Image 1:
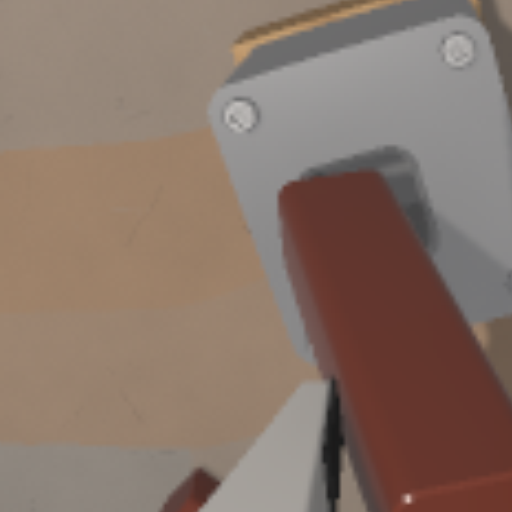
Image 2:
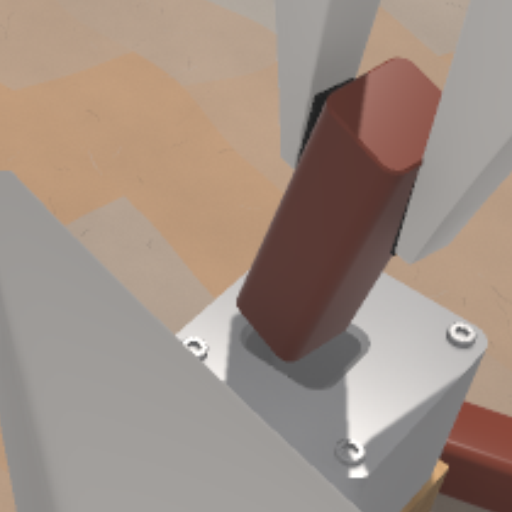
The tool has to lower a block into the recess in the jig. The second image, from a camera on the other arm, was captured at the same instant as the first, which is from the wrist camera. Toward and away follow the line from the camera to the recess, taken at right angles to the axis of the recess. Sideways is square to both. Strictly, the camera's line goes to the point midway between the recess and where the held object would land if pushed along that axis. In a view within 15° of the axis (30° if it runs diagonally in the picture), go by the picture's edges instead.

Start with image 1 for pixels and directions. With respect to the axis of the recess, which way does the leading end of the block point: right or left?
left

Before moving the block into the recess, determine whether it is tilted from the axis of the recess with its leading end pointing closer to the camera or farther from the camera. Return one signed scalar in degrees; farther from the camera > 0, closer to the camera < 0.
-6.8

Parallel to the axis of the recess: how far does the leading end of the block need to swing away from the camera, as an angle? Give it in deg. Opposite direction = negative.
6.8

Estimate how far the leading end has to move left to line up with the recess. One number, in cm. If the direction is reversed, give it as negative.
-0.53

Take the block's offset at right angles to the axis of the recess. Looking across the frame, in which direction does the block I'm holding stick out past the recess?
To the left.

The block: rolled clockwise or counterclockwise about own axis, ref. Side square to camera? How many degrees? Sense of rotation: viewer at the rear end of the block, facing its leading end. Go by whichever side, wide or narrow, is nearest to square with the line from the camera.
clockwise, 16.9 degrees

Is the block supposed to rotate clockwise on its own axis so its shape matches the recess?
no

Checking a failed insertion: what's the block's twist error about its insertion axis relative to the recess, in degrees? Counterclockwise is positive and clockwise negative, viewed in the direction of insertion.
-13.3°

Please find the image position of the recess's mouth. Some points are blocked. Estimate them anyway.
[366, 217]

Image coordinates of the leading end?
[334, 223]

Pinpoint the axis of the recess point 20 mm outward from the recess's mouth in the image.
[362, 256]

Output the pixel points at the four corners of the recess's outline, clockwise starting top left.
[295, 181], [404, 149], [436, 252], [330, 282]

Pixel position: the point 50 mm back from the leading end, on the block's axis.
[409, 393]

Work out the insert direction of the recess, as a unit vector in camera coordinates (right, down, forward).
[-0.03, -0.46, 0.89]

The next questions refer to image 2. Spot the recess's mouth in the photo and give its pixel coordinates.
[304, 340]

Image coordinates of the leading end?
[291, 312]

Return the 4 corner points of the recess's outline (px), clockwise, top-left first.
[240, 339], [291, 292], [369, 340], [318, 390]

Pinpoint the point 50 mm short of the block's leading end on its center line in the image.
[353, 197]

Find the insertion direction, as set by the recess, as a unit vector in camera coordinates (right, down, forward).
[0.00, 0.72, 0.69]

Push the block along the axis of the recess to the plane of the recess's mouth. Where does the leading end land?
[288, 323]

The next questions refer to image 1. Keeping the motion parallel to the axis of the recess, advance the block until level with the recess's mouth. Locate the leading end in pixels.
[335, 217]
